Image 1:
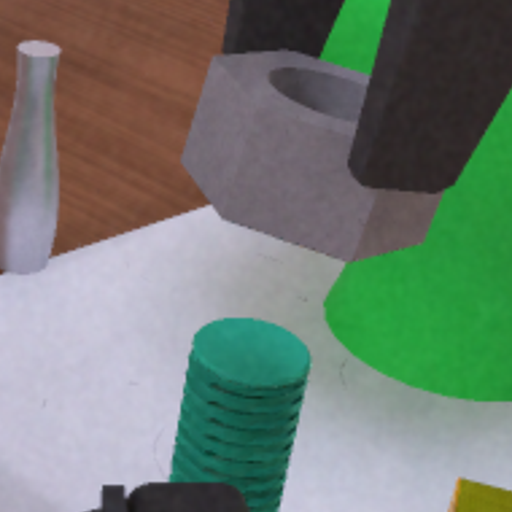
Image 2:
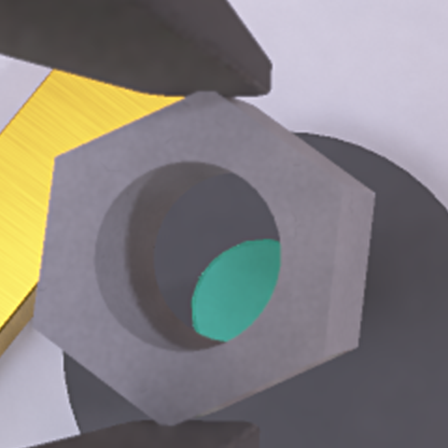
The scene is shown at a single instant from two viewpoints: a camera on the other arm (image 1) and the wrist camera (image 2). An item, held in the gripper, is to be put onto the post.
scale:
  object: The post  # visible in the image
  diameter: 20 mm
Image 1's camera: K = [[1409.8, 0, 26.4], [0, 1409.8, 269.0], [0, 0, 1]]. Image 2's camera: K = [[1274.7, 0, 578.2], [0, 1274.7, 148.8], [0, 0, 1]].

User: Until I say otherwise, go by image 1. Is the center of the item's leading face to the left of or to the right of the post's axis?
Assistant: Right
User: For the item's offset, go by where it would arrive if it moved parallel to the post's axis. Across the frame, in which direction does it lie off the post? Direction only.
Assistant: right
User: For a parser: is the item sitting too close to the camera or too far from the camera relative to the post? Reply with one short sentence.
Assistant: It is too close to the camera.
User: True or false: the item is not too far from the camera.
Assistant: True
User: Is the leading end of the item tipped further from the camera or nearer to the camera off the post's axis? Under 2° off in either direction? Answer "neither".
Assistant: Nearer
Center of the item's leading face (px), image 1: (299, 203)
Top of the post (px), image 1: (252, 347)
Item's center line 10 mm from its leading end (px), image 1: (321, 141)
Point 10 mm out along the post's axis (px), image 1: (262, 294)
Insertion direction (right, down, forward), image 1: [-0.08, 0.86, 0.50]
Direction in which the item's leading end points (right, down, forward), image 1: [-0.23, 0.87, 0.44]
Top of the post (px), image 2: (259, 307)
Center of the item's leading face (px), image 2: (236, 256)
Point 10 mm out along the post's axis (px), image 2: (250, 309)
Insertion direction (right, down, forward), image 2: [-0.12, 0.10, 0.99]
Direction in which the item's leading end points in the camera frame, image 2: [0.05, 0.09, 1.00]
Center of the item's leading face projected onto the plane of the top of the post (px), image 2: (268, 259)
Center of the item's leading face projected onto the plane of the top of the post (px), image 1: (265, 372)
